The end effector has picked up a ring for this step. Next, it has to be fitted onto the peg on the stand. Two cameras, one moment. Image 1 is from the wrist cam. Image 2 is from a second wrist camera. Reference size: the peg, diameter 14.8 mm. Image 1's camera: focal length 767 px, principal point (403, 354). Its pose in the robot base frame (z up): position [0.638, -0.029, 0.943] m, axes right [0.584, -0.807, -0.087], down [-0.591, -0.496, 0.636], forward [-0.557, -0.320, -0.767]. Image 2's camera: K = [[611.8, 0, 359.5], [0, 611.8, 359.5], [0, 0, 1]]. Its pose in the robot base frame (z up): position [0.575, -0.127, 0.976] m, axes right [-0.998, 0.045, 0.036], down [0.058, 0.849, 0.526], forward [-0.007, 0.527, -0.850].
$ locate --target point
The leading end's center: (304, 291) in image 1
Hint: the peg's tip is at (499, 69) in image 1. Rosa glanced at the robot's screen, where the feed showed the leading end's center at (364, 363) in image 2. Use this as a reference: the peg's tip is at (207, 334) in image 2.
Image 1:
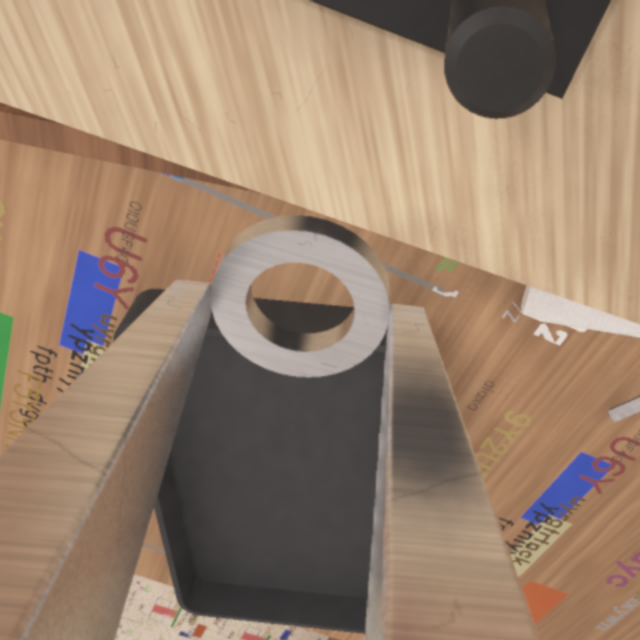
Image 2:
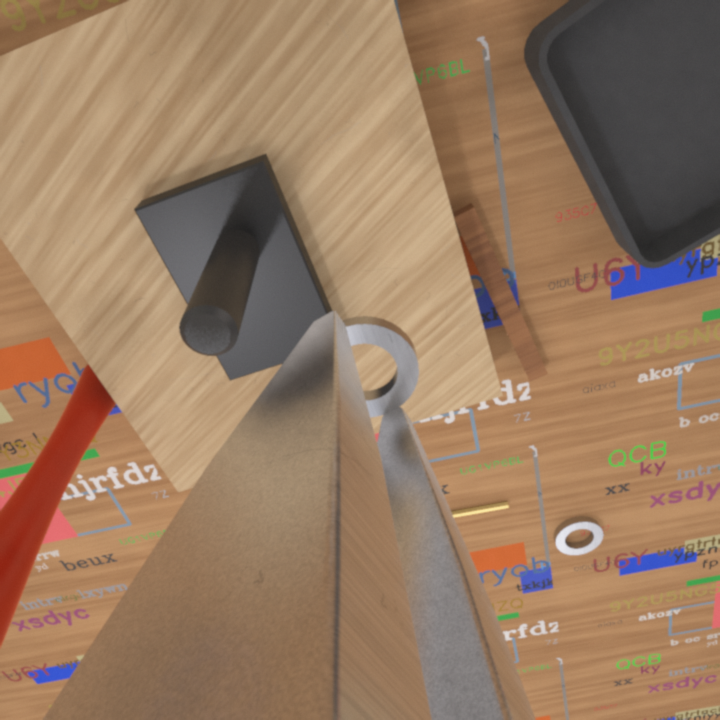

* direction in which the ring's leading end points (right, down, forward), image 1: [0.02, -0.63, 0.78]
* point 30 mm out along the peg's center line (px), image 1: (502, 173)
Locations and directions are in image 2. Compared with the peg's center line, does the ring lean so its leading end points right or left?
right
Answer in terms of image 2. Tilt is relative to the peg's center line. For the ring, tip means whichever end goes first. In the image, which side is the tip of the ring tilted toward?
Right
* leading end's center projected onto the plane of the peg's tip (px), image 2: (362, 340)
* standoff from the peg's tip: 11.3 mm
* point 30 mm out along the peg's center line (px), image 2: (182, 404)
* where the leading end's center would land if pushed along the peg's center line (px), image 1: (317, 250)
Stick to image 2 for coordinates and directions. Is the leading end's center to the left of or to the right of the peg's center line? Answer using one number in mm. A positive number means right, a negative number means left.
39.0
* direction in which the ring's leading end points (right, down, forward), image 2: [0.02, -0.49, 0.87]
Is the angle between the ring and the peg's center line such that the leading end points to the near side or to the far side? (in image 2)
far side
